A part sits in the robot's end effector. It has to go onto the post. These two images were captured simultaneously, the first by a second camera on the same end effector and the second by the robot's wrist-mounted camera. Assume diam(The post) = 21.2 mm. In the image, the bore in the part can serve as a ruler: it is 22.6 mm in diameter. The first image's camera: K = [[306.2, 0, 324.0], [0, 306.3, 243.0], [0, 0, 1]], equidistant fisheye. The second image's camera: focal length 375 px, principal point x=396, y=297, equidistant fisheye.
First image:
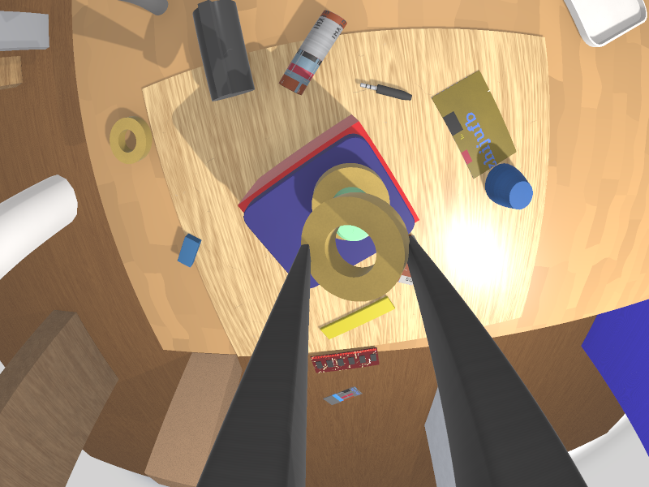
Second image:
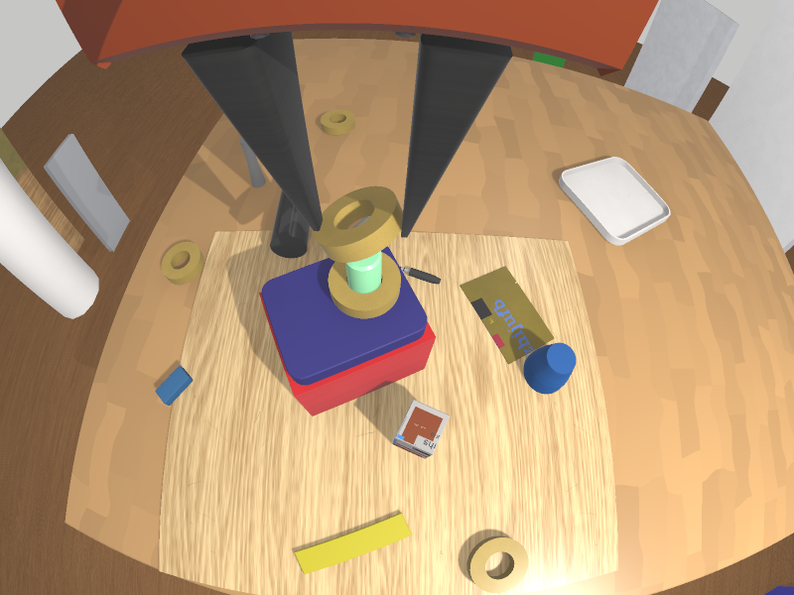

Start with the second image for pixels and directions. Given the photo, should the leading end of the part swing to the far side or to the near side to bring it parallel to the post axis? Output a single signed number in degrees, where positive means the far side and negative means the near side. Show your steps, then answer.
Leading end at x=363, y=230
10 mm back along its center line: x=355, y=216
If it were straight, that would be at x=362, y=217
The difference has a component of 3.4 px to the far side
At about 1.5 px/mm, that's 3.4 / 1.5 = 2.3 mm
Its rear end leans asin(2.3 / 10) = 13° that way, so its leading end points to the near side
=> 13
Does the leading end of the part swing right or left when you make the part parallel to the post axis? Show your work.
Leading end at x=363, y=230
10 mm back along its center line: x=355, y=216
If it were straight, that would be at x=362, y=217
The difference has a component of 7.4 px left
At about 2.01 px/mm, that's 7.4 / 2.01 = 3.7 mm
Its rear end leans asin(3.7 / 10) = 22° that way, so its leading end points right
=> left
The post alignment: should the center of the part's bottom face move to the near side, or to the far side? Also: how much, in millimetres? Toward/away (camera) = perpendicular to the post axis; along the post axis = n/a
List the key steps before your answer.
The second image: leading end at x=363, y=230, post at x=363, y=253
The first image: leading end at x=359, y=243, post at x=354, y=224
Let g be the gap along the axis, d the offset away from the second image's camera, and s the offset to the right in the second image
s ≈ 0.6 mm
In the second image it looks 12.1 mm out along the axis: 0.58 g + 0.82 d = 12.1
In the first image it looks 8.7 mm out along the axis: 0.41 g - 0.91 d - 0.05 s = 8.7
Solving: g = 21.0 mm, d = -0.1 mm
=> 0.1 mm to the far side
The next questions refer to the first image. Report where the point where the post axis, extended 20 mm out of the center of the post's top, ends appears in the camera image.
x=357, y=242
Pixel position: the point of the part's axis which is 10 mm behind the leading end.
x=350, y=250
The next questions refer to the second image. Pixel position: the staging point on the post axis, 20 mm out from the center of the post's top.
x=361, y=231
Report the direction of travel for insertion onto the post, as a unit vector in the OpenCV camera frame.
[-0.05, 0.48, 0.88]
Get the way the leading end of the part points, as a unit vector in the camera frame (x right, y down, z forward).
[0.35, 0.61, 0.71]
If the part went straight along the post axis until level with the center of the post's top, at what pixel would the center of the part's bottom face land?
x=364, y=253
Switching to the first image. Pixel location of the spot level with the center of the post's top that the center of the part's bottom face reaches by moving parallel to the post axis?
x=355, y=223
